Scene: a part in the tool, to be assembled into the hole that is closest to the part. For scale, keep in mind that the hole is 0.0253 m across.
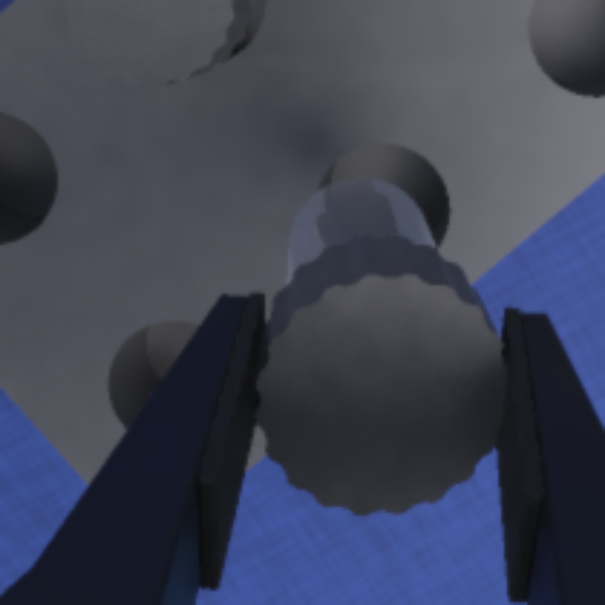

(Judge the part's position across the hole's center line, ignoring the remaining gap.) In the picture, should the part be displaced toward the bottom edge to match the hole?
Yes

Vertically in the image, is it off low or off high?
High

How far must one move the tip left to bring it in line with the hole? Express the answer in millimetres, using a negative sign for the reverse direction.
-1.2

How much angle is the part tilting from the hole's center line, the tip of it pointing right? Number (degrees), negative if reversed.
-10

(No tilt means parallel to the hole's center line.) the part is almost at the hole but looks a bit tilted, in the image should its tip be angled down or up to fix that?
its tip should be angled down.

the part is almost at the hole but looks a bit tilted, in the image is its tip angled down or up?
its tip is angled up.
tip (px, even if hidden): (359, 243)
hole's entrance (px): (382, 210)
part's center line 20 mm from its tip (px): (367, 291)
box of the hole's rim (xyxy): [315, 143, 450, 277]
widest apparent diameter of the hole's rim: 136 px
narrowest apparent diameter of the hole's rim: 133 px
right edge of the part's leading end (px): (421, 240)
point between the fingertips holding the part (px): (382, 347)
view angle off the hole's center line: 14°

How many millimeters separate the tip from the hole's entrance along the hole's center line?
Unclear from nearly end-on: roughly 12 to 31 mm. A look from the side would settle it.
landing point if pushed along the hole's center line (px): (376, 202)
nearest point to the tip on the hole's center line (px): (366, 252)
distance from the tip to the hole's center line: 1.8 mm
